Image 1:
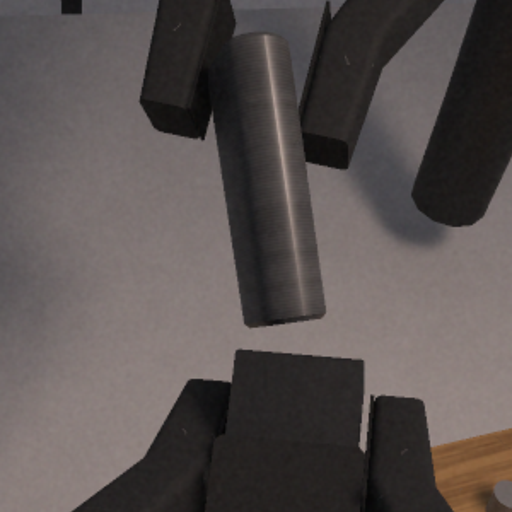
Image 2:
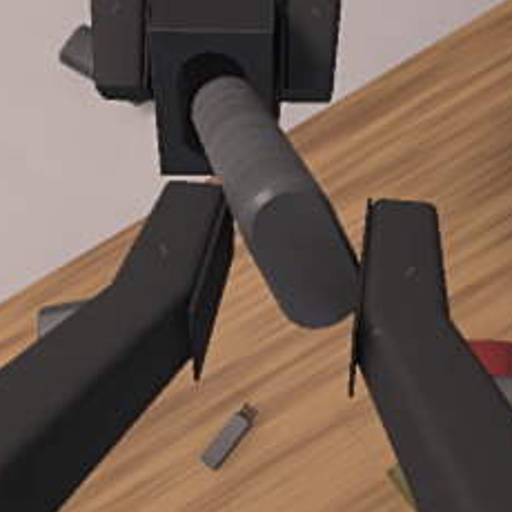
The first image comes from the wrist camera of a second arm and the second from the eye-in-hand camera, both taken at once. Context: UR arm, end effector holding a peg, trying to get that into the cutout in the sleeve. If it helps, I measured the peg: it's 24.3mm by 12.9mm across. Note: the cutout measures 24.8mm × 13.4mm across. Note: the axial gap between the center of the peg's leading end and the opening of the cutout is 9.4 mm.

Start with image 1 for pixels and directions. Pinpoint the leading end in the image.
(284, 323)
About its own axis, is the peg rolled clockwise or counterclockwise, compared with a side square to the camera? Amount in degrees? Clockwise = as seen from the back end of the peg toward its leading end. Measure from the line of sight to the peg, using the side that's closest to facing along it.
Counterclockwise, 17.9°
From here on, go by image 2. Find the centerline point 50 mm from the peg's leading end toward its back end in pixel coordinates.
(305, 256)
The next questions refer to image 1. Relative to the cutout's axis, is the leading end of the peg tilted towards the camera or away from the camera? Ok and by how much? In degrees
Away, 14.9°
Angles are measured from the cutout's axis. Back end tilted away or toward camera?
toward
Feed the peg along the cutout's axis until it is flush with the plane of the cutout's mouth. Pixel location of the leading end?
(279, 369)
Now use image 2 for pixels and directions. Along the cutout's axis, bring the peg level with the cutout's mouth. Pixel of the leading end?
(241, 106)
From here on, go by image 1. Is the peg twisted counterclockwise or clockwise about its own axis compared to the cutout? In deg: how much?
Counterclockwise, 23.6°
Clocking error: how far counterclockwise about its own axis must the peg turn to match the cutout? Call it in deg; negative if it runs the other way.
-23.6
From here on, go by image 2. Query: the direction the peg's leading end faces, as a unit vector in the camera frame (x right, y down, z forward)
[-0.27, -0.37, 0.89]
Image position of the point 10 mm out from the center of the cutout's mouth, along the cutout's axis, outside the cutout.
(210, 138)
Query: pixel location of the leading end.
(240, 135)
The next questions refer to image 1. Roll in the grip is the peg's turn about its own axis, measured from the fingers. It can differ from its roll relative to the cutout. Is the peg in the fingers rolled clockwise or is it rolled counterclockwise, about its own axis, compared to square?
Counterclockwise
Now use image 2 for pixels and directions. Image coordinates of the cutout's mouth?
(213, 107)
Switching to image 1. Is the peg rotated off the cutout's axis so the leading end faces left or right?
Right
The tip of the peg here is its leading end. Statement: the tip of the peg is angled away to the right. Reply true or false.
true
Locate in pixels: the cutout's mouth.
(307, 372)
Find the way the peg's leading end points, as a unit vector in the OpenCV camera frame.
[0.14, 0.99, 0.10]
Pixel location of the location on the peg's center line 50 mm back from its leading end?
(246, 63)
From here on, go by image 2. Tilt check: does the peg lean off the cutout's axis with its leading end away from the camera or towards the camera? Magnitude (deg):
Away, 17.4°
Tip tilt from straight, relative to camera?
17.4° away from the camera.
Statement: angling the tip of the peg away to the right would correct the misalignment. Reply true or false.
true
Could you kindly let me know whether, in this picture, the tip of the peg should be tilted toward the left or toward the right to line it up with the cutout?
The tip should be tilted toward the right.
